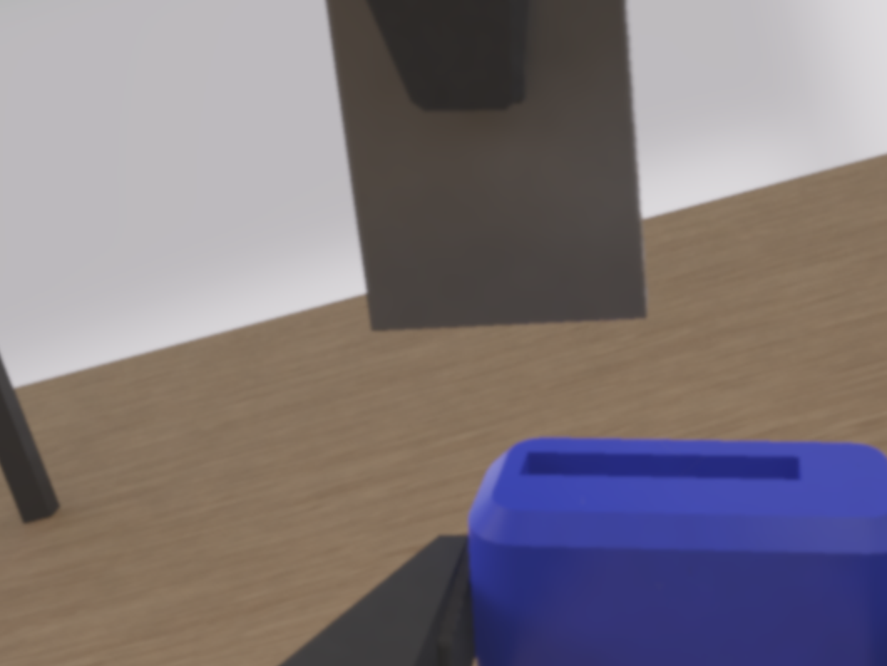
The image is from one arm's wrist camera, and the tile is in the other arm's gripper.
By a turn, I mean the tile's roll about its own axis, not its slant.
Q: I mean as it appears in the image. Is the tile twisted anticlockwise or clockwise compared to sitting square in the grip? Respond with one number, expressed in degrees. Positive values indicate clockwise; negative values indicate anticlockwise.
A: -8

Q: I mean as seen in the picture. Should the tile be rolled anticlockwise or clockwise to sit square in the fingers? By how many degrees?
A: clockwise, 8 deg

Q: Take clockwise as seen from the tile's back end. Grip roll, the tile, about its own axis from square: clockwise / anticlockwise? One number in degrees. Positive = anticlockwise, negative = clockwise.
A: 8

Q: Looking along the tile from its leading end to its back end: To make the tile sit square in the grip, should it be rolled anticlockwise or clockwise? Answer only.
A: anticlockwise

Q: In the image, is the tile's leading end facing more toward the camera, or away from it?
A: away
